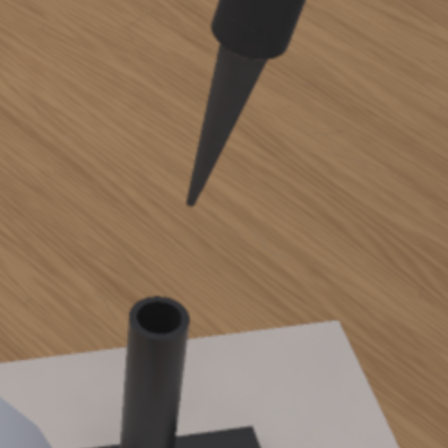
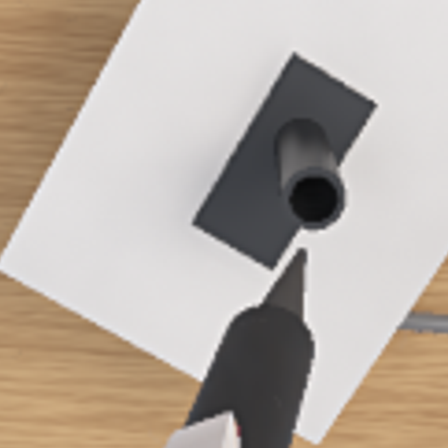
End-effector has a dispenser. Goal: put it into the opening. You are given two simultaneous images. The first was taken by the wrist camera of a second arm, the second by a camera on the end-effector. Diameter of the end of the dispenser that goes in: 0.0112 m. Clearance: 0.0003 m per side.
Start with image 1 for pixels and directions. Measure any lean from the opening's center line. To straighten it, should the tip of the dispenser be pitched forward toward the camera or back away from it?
The tip should be pitched forward toward the camera.
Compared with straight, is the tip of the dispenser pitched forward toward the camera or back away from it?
The tip is pitched back away from the camera.
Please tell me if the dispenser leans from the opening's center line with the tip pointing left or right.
Left
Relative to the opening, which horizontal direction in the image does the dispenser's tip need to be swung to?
Right
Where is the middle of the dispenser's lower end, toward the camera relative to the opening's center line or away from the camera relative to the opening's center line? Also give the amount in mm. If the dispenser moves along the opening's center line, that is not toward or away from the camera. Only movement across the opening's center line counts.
1.9 mm toward
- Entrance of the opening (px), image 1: x=159, y=317
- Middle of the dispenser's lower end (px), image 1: x=190, y=203
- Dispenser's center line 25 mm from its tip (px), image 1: x=218, y=123
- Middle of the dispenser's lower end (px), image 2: x=301, y=252
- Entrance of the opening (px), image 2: x=313, y=199
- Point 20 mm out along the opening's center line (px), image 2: x=318, y=220
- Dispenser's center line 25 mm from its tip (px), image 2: x=286, y=296
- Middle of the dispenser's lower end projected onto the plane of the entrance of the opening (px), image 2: x=293, y=206
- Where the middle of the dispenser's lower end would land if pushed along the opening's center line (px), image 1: x=177, y=324
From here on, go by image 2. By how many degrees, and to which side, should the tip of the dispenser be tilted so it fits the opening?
9° to the left
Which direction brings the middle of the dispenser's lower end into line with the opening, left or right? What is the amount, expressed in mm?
4.8 mm right
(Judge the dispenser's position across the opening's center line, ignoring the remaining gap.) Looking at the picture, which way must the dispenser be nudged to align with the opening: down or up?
Up
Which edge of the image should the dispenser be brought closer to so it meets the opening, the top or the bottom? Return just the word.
top
